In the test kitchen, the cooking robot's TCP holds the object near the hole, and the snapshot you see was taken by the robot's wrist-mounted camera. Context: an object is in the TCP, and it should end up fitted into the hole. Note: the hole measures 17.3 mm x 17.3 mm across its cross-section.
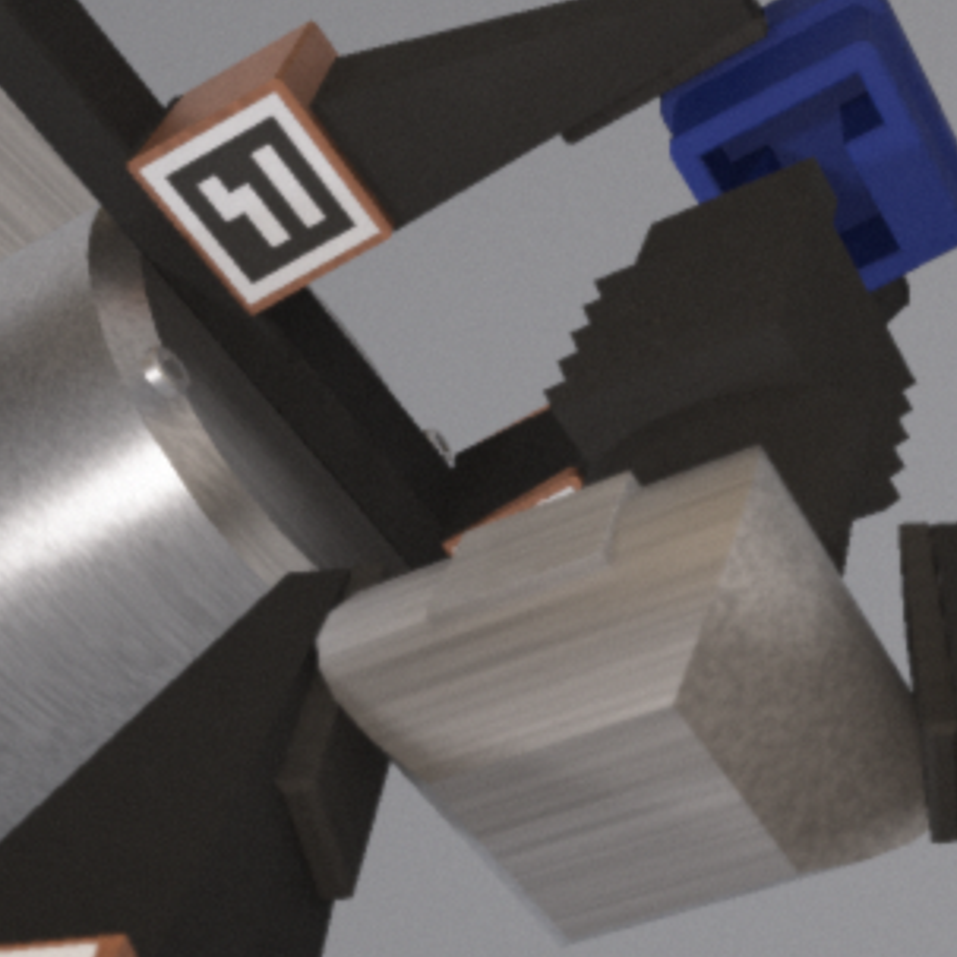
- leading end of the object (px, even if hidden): [777, 265]
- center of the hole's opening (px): [823, 194]
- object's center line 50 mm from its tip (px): [680, 605]
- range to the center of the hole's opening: 17.2 cm
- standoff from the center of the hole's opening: 15.3 mm
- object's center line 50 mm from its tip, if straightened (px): [784, 556]
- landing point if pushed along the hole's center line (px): [776, 204]
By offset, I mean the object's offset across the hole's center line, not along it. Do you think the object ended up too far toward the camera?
No
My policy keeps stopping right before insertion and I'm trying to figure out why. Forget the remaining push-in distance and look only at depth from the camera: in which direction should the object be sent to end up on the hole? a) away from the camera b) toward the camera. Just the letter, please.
b
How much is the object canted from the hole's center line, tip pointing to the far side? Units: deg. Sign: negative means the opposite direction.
-5
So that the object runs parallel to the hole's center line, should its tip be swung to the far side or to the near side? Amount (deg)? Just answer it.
far side, 5°
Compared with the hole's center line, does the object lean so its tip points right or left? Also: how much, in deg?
right, 8°
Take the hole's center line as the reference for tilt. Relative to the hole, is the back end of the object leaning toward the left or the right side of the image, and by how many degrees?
Toward the left side, 8 degrees
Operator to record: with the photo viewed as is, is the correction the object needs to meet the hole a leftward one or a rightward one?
Rightward
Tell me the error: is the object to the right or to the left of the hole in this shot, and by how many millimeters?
To the left, 4.6 millimeters
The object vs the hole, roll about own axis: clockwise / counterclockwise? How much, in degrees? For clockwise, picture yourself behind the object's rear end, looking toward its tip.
clockwise, 2°
